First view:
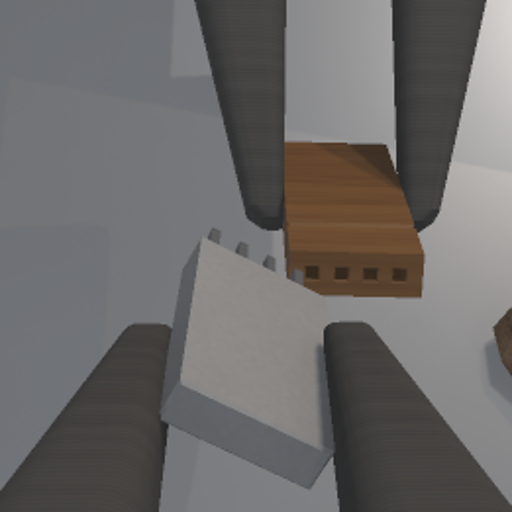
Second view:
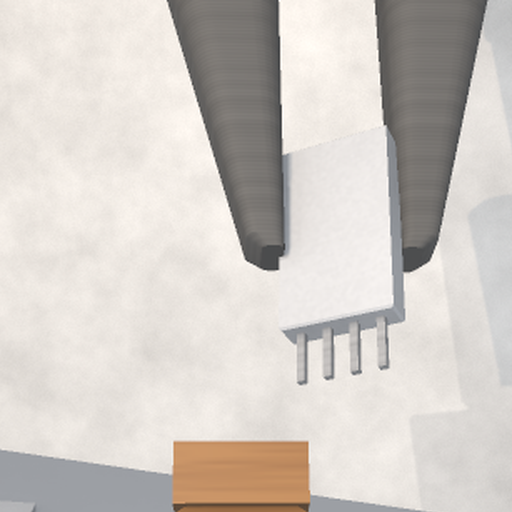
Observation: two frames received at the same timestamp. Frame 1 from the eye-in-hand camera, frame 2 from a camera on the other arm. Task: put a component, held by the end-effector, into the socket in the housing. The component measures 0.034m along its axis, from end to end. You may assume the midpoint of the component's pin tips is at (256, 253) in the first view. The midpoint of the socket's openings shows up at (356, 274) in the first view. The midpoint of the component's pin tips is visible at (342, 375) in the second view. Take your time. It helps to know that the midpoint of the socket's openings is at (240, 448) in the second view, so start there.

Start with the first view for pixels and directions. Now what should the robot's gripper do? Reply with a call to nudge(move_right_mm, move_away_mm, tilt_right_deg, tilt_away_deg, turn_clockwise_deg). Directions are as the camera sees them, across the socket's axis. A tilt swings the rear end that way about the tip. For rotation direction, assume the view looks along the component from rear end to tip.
nudge(11.3, 7.5, 2, -3, -26)
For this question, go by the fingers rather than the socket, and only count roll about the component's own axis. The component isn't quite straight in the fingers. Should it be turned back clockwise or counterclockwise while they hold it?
It should be turned back counterclockwise, 28 degrees.
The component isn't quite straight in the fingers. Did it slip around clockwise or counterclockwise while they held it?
It slipped around clockwise, 28 degrees.
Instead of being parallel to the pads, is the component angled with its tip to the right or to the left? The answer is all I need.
Right
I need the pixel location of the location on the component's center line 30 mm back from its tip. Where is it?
(247, 409)
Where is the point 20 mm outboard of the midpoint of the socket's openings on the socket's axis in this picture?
(373, 357)
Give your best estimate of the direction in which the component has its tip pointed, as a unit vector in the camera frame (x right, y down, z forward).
[0.01, -0.29, 0.96]
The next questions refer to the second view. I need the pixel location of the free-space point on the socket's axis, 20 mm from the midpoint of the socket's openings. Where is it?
(240, 303)
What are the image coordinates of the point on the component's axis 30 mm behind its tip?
(338, 173)
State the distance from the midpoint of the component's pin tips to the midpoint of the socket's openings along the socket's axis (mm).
7.3 mm
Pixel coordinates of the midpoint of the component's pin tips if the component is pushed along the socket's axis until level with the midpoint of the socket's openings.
(344, 432)
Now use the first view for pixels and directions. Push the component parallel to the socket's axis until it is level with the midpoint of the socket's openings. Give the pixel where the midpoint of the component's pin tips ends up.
(255, 227)
